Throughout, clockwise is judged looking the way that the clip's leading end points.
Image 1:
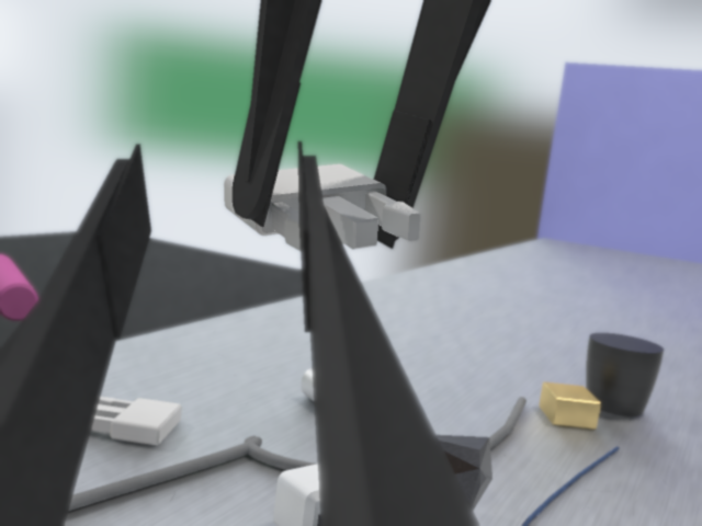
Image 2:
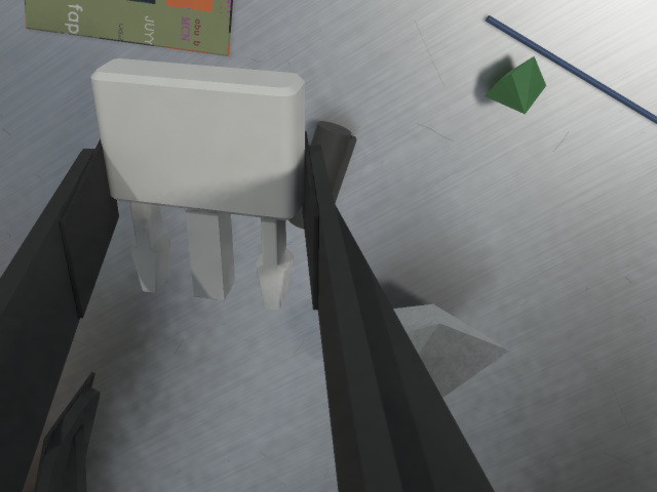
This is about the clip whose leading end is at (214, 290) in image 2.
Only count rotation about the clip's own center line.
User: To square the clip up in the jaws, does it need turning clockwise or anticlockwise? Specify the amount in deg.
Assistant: 17° anticlockwise
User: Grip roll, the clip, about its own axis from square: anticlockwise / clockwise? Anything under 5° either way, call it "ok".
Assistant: clockwise
